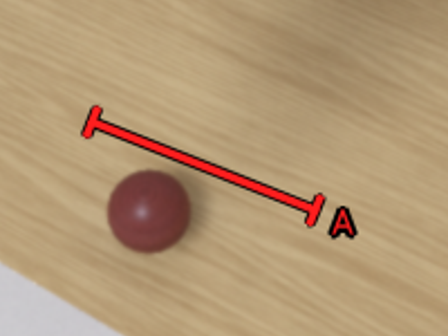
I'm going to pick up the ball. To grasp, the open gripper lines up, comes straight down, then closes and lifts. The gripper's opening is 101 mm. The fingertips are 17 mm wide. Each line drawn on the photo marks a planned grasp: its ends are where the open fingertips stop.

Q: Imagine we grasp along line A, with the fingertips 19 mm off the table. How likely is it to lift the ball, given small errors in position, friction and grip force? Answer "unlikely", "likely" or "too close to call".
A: unlikely
